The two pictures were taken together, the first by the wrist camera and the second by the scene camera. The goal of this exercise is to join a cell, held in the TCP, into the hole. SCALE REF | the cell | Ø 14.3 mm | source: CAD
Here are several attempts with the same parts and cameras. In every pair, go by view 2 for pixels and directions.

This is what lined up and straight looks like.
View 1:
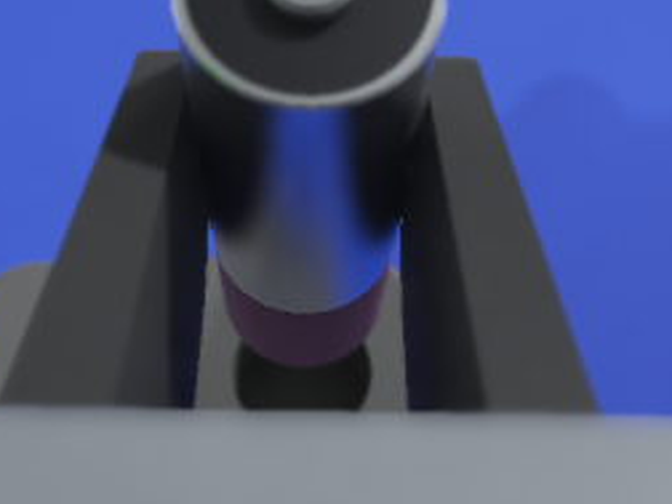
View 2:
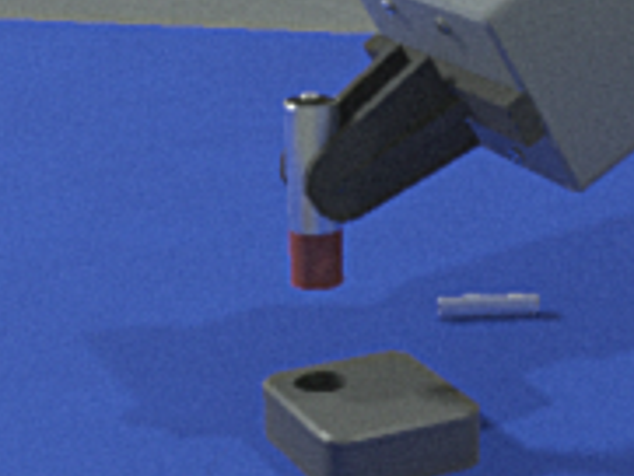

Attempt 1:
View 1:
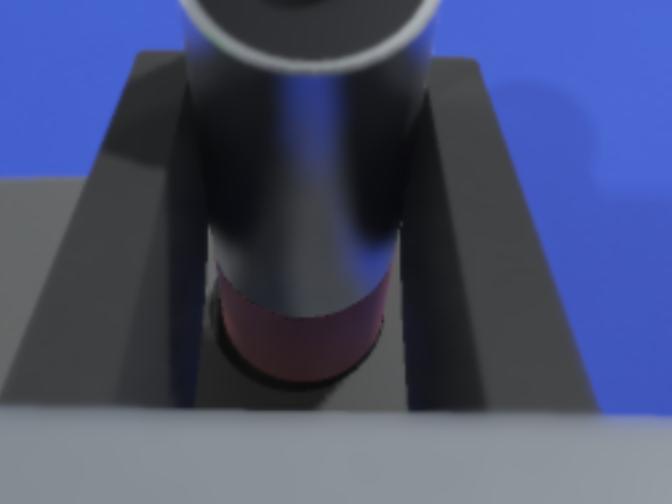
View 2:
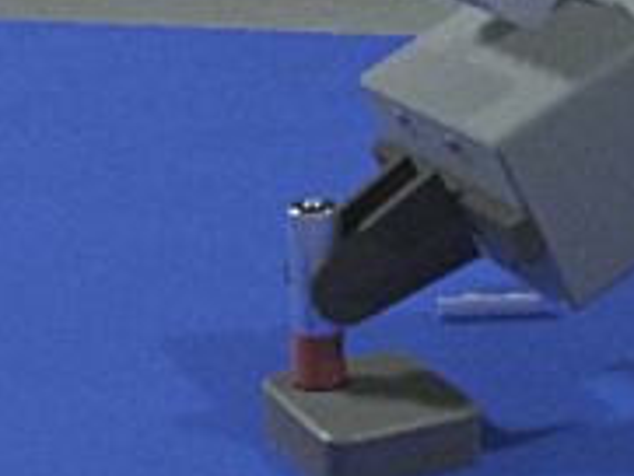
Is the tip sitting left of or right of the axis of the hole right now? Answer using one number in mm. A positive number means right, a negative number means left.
-0.3
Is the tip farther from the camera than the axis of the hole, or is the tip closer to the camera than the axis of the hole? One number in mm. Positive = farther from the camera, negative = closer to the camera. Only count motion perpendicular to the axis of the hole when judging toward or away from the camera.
+0.5
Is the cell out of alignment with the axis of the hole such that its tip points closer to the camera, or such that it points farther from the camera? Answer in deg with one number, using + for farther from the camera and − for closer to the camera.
0
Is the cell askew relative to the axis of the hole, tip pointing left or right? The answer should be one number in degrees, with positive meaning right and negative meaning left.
0

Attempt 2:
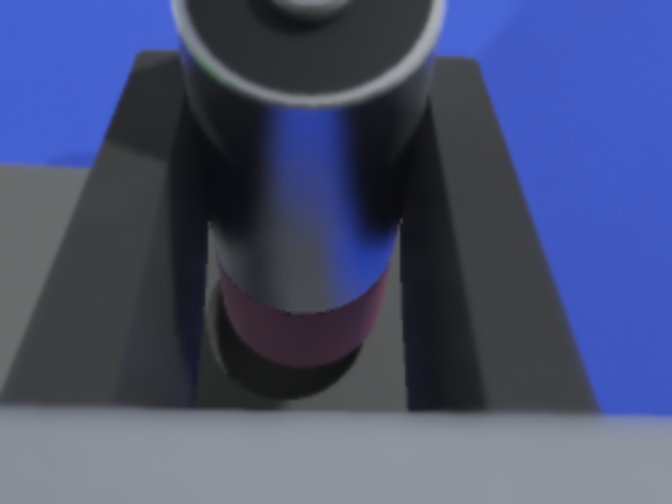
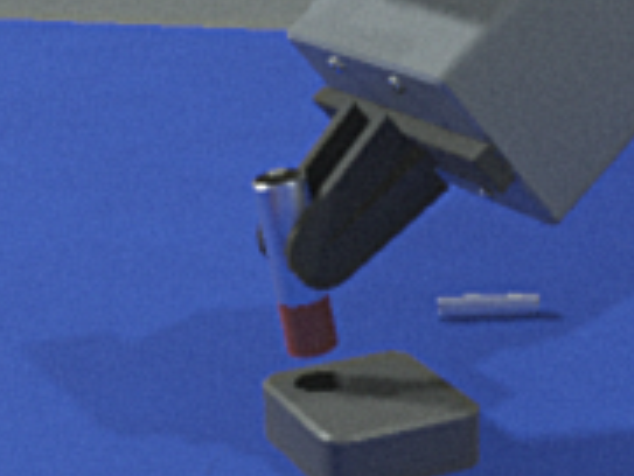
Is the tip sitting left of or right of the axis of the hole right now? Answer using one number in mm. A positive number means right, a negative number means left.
-1.9
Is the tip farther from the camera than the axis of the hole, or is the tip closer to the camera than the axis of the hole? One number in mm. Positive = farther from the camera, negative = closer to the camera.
+1.1
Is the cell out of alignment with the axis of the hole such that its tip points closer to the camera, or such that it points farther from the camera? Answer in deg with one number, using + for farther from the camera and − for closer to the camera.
+3
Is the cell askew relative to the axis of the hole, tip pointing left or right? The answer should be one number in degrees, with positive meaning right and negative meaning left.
+8

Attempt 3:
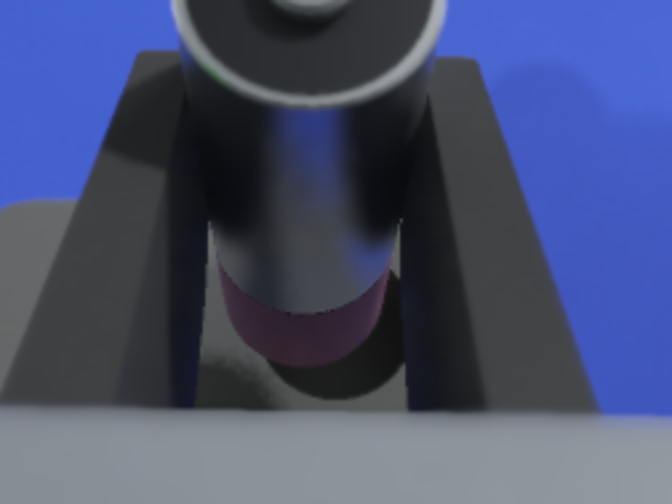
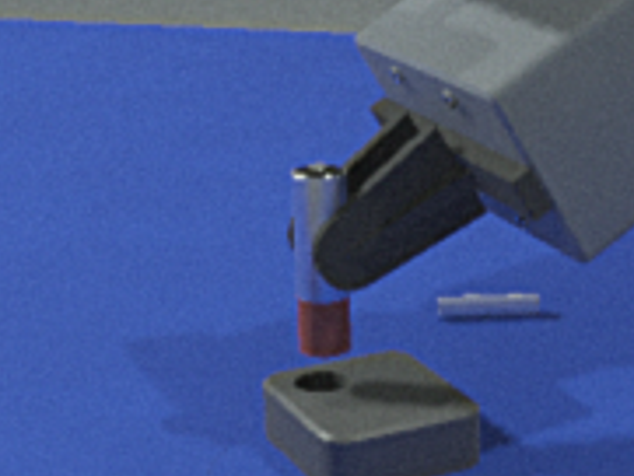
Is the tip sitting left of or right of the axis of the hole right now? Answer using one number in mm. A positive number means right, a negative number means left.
+1.4
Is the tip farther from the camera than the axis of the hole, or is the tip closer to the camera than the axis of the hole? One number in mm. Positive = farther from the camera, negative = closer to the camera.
-2.9
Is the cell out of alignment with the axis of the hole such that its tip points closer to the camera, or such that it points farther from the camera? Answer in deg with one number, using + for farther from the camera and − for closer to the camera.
0
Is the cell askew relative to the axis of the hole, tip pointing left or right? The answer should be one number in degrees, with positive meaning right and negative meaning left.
0

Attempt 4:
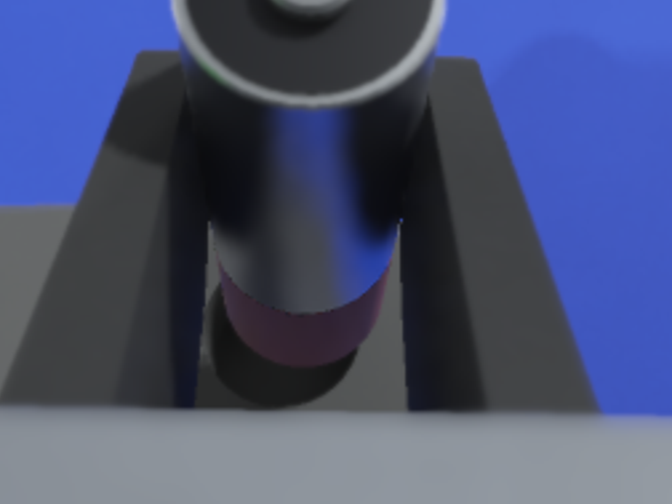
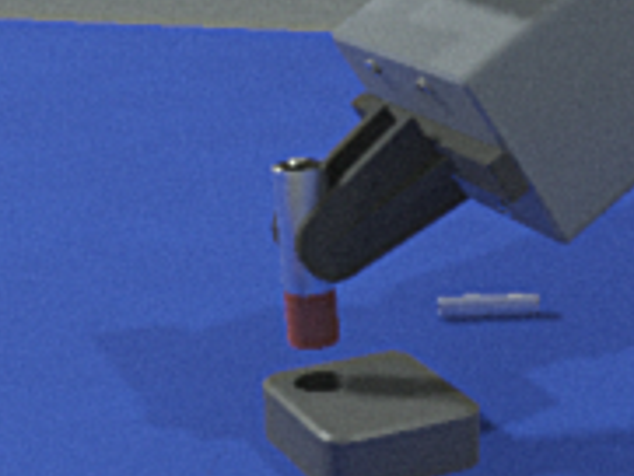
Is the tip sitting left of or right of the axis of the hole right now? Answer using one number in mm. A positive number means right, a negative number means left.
-1.5
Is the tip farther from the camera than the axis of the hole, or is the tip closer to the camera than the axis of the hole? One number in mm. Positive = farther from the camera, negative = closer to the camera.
+2.0
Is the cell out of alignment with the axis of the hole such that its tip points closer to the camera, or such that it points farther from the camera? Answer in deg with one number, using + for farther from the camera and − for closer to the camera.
-1
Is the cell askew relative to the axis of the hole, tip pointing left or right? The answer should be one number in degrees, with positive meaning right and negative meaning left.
+3

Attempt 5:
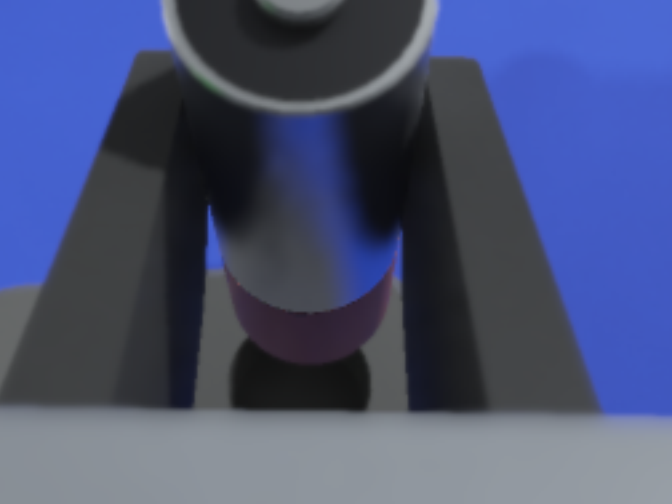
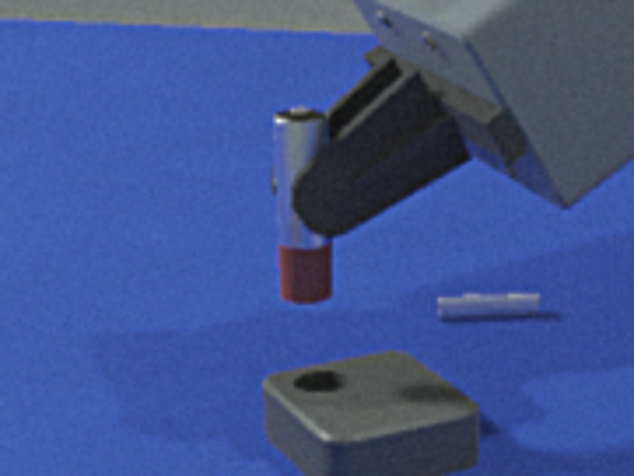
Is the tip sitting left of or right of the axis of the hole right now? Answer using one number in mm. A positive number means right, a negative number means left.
-3.0
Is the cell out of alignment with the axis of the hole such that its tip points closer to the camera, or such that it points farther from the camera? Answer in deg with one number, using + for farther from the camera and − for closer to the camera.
+1
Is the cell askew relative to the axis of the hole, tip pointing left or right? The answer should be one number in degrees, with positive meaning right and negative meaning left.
0
